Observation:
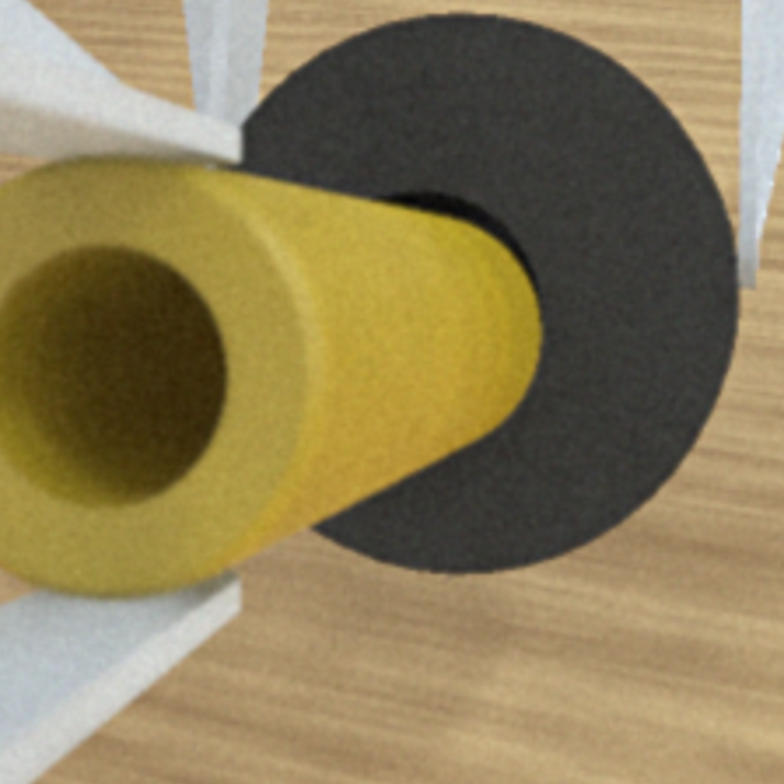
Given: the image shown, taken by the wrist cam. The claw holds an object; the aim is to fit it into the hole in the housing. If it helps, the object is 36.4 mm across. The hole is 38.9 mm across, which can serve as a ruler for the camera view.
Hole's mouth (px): [418, 314]
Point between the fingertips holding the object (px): [183, 365]
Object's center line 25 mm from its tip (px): [388, 337]
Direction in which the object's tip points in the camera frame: [0.17, 0.05, 0.98]
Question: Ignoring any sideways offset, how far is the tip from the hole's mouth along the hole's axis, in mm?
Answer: Unclear when looking along the axis: roughly 0 to 8 mm. A side view would settle it.
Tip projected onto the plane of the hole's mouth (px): [425, 332]
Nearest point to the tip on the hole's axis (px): [417, 314]
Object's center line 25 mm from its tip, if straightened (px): [388, 338]
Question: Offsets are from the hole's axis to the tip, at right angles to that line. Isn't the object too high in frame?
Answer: No
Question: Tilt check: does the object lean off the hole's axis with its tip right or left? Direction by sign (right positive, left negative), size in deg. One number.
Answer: 0
